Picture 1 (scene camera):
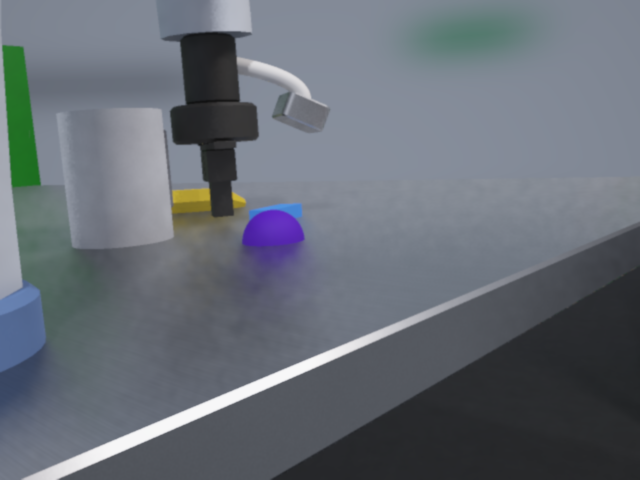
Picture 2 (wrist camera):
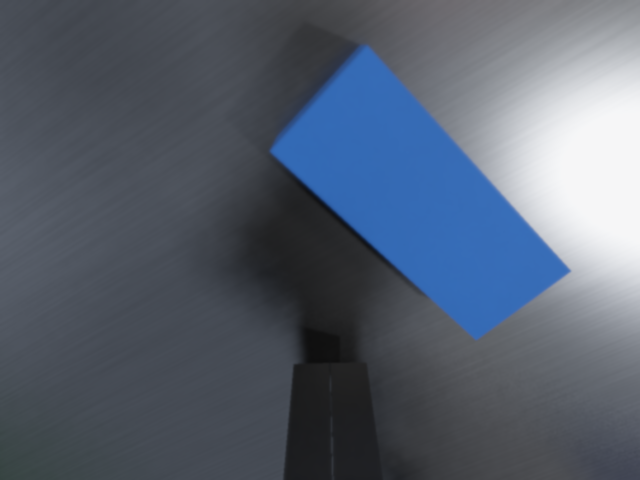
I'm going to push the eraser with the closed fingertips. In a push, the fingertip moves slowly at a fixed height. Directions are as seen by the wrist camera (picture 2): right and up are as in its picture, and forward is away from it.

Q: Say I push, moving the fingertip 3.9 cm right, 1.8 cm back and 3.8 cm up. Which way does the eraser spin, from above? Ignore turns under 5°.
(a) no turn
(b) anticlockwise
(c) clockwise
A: b

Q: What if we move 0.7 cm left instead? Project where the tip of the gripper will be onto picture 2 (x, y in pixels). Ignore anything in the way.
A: (298, 392)

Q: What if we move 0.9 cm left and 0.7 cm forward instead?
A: (293, 382)

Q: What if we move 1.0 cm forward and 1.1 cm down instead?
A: (329, 422)

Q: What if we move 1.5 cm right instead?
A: (398, 392)
